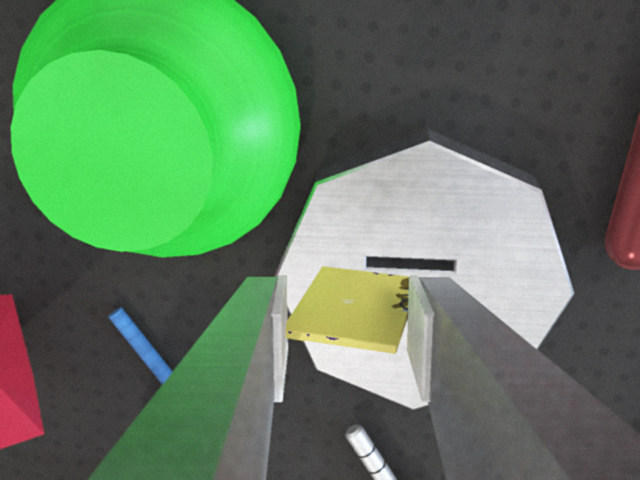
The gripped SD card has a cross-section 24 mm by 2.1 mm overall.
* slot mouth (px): (410, 264)
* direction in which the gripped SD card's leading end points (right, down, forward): [0.27, -0.38, 0.89]
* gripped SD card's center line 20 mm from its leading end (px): (351, 313)
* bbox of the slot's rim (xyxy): [365, 257, 455, 272]
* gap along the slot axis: 30.4 mm
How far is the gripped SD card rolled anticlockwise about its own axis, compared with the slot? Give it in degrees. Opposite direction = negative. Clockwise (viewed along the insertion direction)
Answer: 0
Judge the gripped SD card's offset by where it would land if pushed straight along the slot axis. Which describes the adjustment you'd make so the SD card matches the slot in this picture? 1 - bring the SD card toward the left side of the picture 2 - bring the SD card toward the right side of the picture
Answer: 2
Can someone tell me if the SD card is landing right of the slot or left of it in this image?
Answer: It's landing left of it.
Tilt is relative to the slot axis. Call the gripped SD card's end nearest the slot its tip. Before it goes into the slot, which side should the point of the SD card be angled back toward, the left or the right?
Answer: It should be angled back toward the left.
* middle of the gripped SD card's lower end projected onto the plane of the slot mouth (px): (374, 228)
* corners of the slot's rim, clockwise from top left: (366, 257), (455, 261), (454, 272), (365, 268)
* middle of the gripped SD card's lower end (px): (370, 275)
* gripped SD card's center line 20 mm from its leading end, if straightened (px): (366, 315)
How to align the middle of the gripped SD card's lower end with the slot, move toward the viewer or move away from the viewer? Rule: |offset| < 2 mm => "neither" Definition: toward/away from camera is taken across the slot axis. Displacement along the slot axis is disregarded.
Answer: away
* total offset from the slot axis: 15.1 mm
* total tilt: 9 deg
